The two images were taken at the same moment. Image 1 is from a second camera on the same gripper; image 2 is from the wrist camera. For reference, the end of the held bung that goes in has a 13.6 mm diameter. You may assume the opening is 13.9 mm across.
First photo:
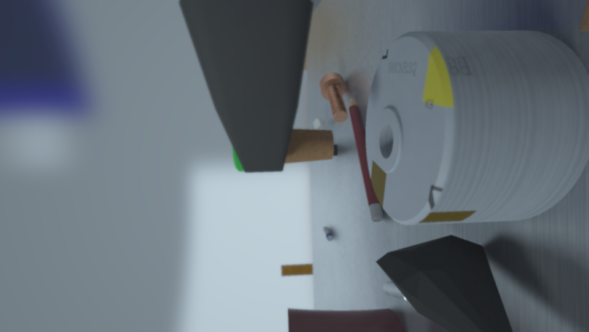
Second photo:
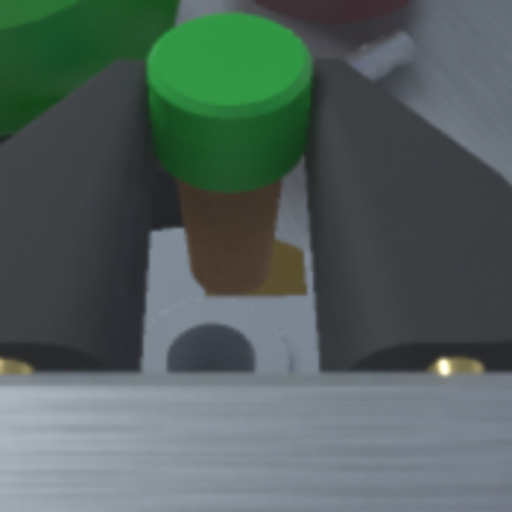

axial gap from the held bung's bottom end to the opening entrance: 21 mm
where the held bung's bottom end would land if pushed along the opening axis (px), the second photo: [230, 349]
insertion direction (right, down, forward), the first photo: [1.00, -0.03, 0.05]
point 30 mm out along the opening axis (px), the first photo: [307, 142]
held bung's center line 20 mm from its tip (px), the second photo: [229, 162]
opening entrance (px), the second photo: [211, 360]

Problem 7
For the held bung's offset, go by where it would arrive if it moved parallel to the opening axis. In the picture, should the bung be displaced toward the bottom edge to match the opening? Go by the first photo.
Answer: No

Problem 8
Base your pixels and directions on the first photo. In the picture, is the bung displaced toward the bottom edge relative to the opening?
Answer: Yes
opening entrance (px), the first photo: [385, 140]
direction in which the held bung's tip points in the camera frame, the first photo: [1.00, -0.03, 0.05]

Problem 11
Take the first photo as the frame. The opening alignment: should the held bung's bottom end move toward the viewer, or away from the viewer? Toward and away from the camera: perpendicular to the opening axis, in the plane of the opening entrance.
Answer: toward

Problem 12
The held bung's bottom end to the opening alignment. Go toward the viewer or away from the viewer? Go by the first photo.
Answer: toward
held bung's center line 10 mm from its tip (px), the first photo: [305, 145]
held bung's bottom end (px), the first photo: [331, 144]
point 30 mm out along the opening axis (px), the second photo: [207, 229]
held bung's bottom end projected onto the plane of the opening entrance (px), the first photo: [382, 143]
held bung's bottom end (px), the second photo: [230, 264]
